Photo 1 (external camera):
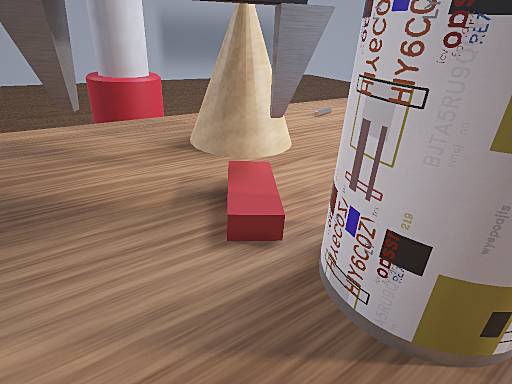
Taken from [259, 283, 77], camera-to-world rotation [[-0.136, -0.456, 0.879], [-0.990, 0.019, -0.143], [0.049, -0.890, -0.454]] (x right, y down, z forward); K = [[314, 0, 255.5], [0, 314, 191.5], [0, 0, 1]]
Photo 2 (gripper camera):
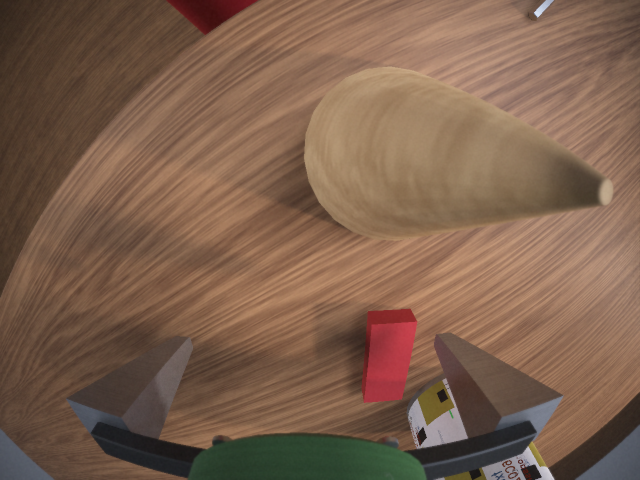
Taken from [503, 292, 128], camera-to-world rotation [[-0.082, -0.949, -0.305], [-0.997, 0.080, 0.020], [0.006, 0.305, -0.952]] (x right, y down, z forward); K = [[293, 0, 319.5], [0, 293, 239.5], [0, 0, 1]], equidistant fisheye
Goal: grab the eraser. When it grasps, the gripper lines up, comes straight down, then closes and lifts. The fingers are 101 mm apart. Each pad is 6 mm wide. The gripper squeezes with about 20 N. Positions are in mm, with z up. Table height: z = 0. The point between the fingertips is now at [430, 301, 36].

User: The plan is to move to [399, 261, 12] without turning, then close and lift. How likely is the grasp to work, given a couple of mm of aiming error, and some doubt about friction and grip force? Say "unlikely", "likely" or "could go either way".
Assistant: could go either way

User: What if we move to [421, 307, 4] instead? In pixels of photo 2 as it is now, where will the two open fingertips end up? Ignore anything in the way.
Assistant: [206, 320] and [399, 318]

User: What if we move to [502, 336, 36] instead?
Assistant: [81, 182] and [338, 159]

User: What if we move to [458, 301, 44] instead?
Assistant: [163, 291] and [450, 288]
